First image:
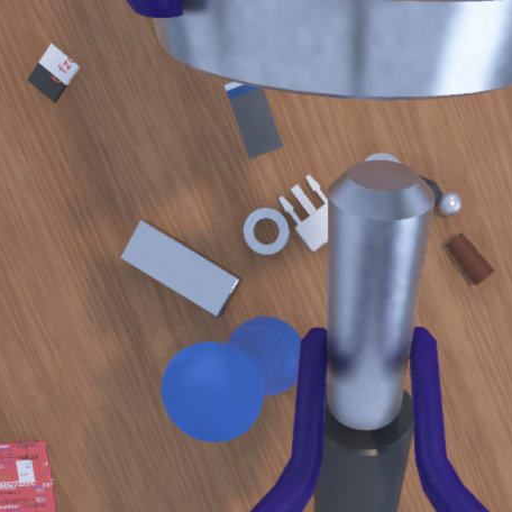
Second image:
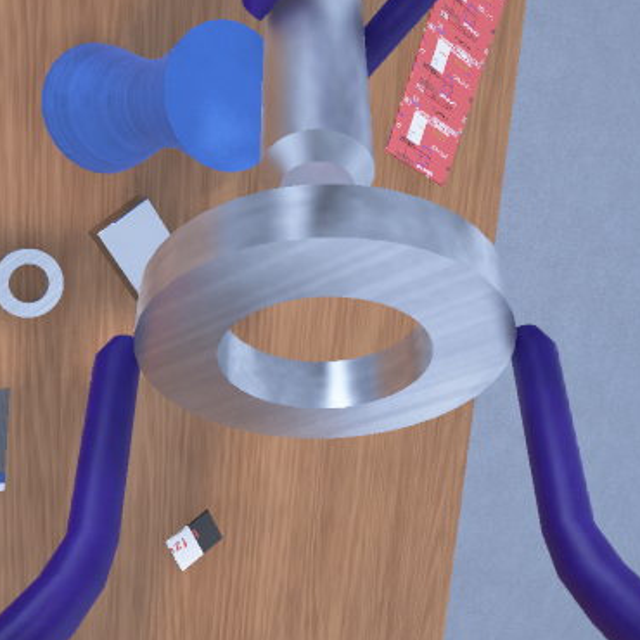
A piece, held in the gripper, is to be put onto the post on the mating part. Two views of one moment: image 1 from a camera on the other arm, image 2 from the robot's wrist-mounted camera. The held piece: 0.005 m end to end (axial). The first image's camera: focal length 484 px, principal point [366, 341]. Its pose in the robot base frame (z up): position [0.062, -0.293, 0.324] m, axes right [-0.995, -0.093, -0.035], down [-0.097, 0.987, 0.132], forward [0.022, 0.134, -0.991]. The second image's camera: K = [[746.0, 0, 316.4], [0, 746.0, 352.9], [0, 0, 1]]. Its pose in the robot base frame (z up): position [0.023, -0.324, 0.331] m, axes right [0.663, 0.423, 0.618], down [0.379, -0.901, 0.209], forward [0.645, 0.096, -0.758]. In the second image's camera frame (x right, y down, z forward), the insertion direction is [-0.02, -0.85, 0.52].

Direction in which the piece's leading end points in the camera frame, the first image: [-0.05, 0.72, 0.69]
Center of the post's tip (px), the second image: [317, 188]

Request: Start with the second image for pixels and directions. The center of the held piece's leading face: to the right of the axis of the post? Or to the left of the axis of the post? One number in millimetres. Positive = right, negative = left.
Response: 0.3
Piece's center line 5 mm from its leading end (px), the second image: [325, 355]
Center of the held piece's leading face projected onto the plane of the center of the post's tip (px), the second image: [321, 217]
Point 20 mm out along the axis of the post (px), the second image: [321, 369]

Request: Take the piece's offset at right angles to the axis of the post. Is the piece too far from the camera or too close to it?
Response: Too far from the camera, by 4.2 mm.

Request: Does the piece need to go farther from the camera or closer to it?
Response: Closer to the camera, by 4.2 mm.
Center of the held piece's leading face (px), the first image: [357, 38]
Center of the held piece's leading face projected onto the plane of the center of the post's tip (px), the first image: [352, 161]
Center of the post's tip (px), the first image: [383, 174]
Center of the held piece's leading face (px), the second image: [323, 309]

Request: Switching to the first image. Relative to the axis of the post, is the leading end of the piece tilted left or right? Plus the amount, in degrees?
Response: 0°
